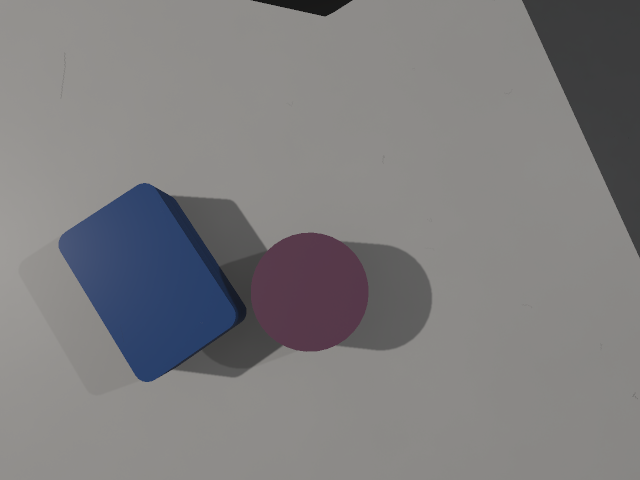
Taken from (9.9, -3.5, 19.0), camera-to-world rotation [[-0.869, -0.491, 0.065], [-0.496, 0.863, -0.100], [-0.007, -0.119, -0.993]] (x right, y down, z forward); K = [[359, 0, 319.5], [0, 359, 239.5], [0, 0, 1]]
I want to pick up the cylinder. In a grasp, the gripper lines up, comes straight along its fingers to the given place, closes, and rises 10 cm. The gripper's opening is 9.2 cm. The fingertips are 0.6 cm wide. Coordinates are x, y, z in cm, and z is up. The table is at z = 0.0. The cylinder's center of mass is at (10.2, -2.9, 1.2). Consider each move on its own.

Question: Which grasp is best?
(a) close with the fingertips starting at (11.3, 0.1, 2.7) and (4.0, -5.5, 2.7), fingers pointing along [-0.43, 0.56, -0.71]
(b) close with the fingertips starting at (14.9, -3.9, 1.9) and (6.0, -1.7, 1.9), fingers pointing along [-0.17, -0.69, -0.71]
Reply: (b)

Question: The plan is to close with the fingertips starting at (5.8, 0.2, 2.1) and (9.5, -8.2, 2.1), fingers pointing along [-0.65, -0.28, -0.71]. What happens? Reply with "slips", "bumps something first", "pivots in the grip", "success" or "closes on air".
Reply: slips

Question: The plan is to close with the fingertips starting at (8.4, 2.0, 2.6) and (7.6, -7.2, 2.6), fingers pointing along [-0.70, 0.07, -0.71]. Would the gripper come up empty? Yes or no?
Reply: Yes

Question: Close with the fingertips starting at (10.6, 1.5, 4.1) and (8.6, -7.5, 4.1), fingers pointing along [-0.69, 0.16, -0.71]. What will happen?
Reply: The fingers miss it, and close on air.

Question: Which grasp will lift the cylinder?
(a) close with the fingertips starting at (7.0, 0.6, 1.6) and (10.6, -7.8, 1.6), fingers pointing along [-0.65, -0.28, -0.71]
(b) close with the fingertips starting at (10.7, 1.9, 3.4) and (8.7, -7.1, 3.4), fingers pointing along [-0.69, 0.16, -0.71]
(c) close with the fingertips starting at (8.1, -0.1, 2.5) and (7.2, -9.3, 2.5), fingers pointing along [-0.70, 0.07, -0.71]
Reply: (a)

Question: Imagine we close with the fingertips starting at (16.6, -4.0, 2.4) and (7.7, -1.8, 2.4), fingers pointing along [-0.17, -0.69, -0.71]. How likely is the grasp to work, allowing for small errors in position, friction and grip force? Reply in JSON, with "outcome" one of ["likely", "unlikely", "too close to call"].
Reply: {"outcome": "too close to call"}

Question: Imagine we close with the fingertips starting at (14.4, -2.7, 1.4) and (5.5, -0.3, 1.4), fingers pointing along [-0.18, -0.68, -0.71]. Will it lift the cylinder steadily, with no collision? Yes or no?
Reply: No
